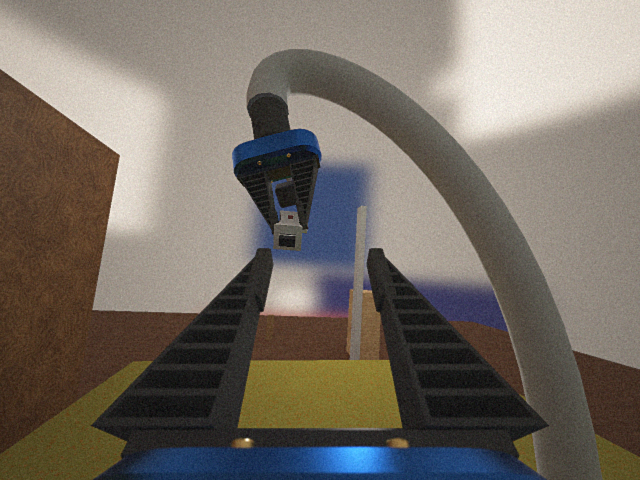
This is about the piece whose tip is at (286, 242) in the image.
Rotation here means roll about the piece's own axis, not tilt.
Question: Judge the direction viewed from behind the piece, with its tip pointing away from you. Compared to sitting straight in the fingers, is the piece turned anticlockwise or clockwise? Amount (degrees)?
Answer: 20° anticlockwise

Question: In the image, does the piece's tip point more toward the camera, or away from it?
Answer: toward
